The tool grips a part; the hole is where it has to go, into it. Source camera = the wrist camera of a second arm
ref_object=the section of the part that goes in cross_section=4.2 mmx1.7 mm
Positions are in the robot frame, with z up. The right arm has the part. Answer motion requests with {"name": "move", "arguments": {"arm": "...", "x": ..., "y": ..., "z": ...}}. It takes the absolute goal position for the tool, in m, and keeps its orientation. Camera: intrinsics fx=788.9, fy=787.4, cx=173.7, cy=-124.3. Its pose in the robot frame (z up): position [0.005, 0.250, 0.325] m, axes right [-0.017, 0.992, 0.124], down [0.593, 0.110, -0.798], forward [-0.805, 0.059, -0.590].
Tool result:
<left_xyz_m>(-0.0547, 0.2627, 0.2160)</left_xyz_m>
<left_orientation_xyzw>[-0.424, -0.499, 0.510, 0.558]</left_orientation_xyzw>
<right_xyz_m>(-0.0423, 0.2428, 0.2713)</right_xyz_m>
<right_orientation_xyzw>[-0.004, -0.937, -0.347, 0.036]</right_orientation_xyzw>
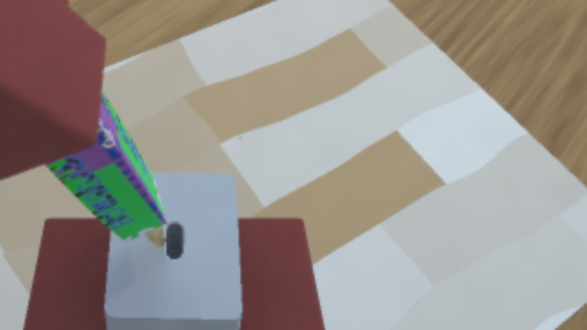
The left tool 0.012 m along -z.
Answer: {"name": "move", "arguments": {"arm": "left", "x": -0.0547, "y": 0.2627, "z": 0.2040}}
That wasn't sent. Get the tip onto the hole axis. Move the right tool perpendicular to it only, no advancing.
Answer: {"name": "move", "arguments": {"arm": "right", "x": -0.0424, "y": 0.2448, "z": 0.2716}}
